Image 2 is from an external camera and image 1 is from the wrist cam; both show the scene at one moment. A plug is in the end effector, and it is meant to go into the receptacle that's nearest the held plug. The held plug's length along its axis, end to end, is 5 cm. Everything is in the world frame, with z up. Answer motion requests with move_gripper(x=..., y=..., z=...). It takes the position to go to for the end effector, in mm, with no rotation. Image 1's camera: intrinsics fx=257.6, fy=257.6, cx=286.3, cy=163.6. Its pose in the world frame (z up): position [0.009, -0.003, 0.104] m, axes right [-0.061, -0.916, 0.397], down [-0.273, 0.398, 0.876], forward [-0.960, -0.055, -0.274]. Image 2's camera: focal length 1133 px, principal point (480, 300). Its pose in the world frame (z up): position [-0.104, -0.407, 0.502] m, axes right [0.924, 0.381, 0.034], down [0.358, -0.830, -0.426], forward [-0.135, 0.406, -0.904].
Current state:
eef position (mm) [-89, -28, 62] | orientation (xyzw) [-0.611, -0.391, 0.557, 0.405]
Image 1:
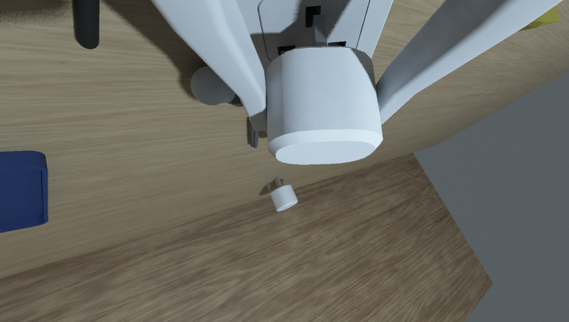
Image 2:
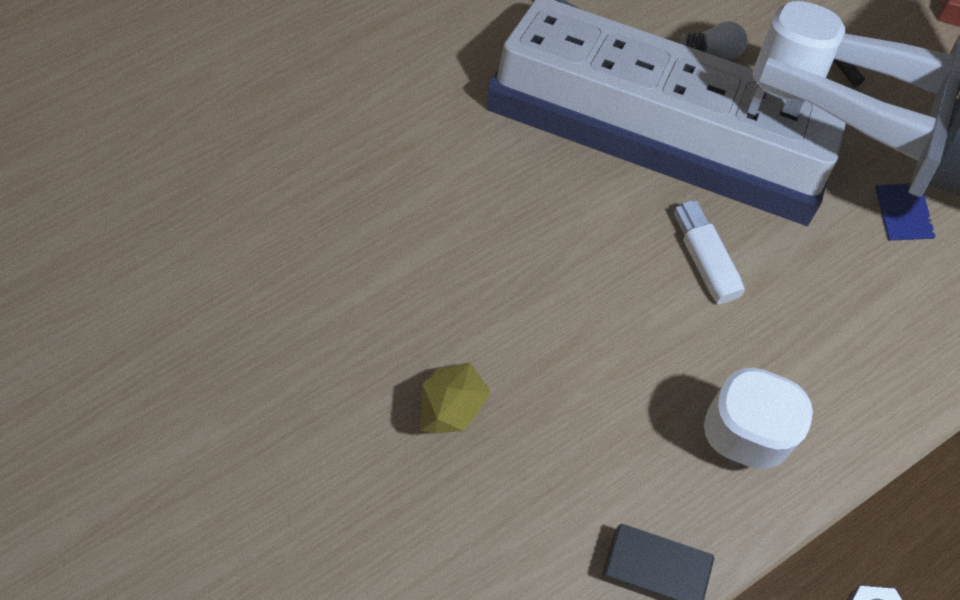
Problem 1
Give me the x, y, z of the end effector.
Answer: [-89, -28, 62]
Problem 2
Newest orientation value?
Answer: [-0.611, -0.391, 0.557, 0.405]
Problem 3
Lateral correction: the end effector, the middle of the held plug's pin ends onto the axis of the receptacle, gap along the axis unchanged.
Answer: move_gripper(x=-89, y=-27, z=62)
